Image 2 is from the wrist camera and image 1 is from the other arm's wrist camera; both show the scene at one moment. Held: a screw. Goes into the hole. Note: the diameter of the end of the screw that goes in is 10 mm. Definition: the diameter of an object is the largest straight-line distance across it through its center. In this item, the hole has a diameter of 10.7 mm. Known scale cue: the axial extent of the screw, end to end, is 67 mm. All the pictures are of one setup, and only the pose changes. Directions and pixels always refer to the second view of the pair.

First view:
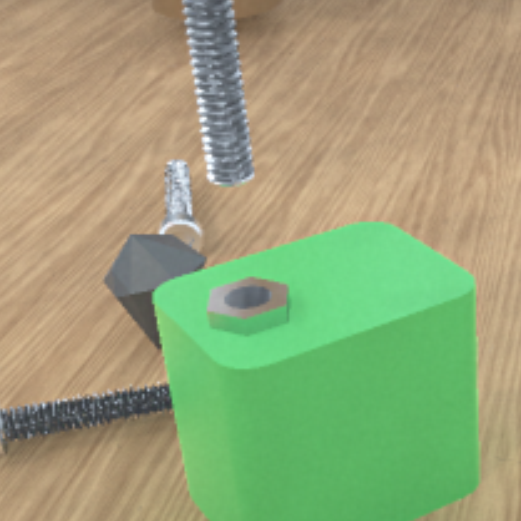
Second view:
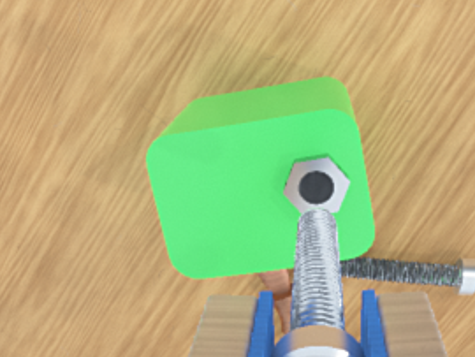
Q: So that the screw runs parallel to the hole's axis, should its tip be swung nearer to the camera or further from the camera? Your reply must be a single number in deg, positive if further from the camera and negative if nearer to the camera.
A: 0

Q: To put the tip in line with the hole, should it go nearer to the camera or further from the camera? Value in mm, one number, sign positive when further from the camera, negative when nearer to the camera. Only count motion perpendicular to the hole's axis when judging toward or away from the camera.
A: 0

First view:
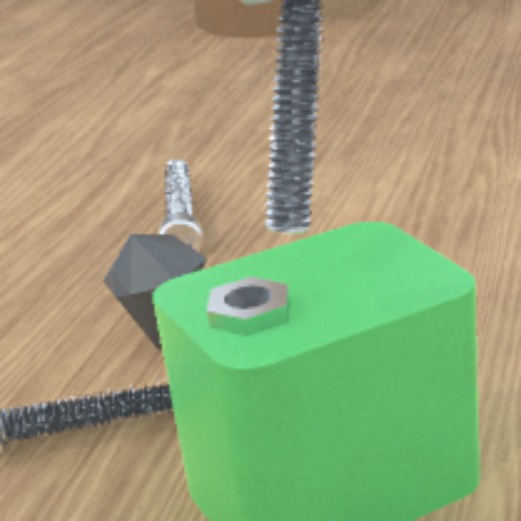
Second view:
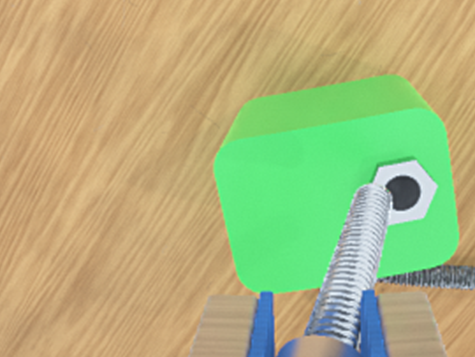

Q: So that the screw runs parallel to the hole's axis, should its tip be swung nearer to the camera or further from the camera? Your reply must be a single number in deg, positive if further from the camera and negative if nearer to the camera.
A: +4

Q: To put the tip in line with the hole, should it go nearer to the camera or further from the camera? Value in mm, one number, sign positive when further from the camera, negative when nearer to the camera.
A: +7

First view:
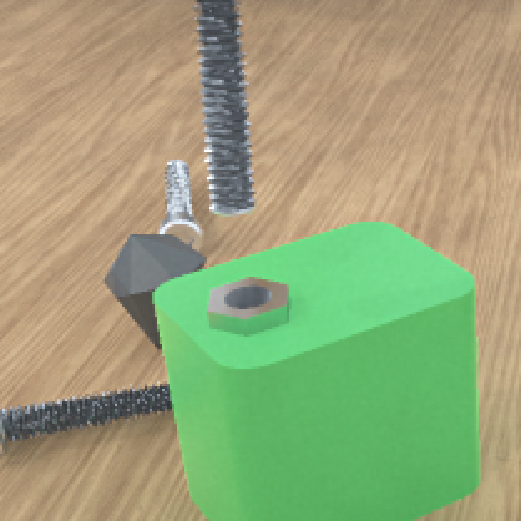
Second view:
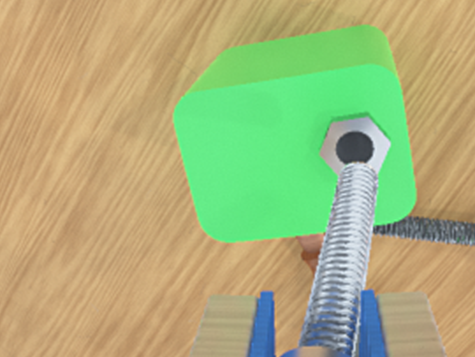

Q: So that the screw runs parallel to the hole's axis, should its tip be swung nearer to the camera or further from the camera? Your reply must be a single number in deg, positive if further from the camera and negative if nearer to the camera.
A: +10

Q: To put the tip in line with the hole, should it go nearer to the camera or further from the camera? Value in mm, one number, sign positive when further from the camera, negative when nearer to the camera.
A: +1

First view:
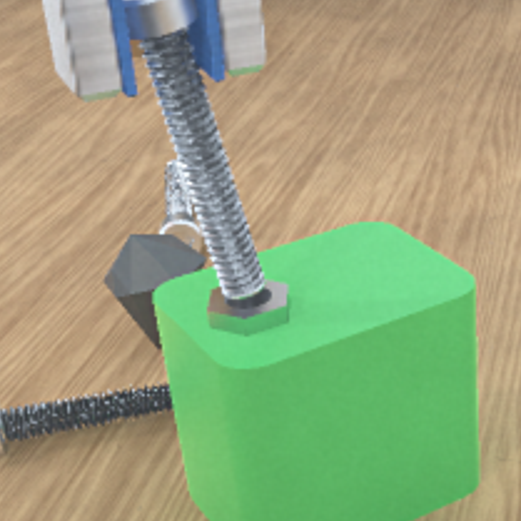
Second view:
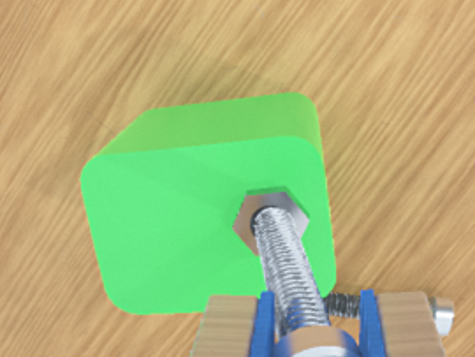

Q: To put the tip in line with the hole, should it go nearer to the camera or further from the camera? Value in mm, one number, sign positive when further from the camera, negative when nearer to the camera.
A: +2

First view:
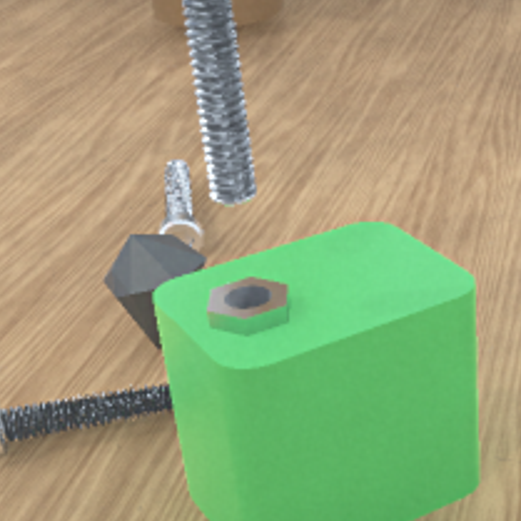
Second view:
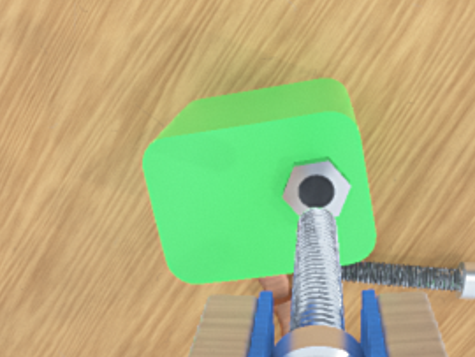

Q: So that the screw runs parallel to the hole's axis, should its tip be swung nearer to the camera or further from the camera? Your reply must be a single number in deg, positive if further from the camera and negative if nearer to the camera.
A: 0

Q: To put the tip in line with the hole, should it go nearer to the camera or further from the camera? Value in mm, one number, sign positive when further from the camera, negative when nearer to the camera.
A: 0

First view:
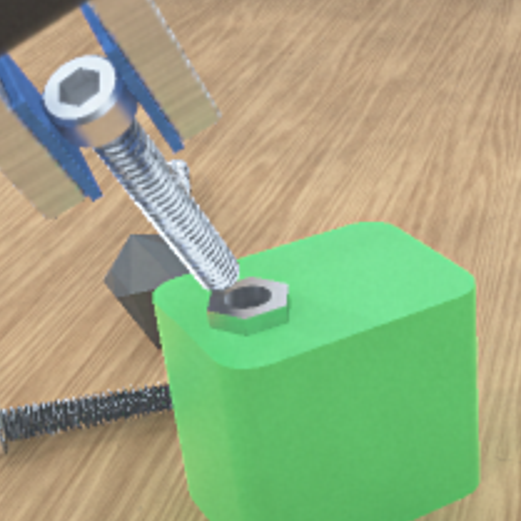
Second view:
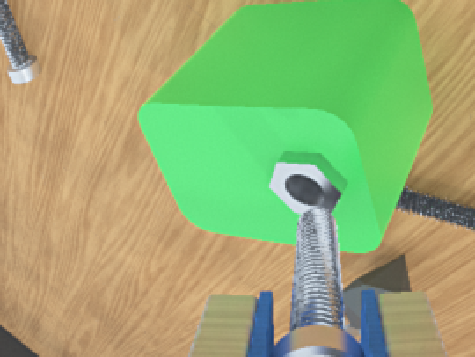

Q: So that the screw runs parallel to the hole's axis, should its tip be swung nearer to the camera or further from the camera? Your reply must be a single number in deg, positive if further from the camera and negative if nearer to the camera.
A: -33

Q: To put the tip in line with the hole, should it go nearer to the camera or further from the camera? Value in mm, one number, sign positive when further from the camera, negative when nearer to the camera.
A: -6
